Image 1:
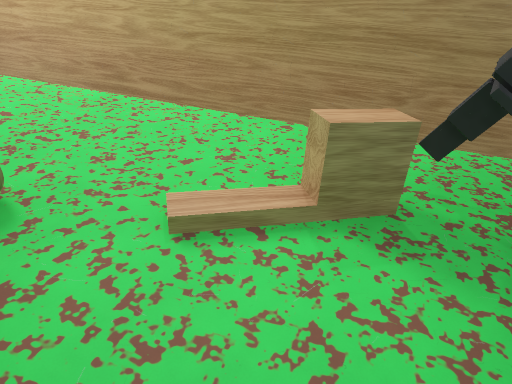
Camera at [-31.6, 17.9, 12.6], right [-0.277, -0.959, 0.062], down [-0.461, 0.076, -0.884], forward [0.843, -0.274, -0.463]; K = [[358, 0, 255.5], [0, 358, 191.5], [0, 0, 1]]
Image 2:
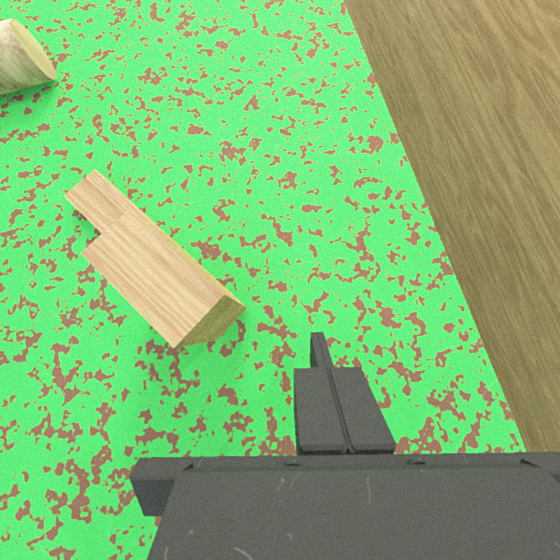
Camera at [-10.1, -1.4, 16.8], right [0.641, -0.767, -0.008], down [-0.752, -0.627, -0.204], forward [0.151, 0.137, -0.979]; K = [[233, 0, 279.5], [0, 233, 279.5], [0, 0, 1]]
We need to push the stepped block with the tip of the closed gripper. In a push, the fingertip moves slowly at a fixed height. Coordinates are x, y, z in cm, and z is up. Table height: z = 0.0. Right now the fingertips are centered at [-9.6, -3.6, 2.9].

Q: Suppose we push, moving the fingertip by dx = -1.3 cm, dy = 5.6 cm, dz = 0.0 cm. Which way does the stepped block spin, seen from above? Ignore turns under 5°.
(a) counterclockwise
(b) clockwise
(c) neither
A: c
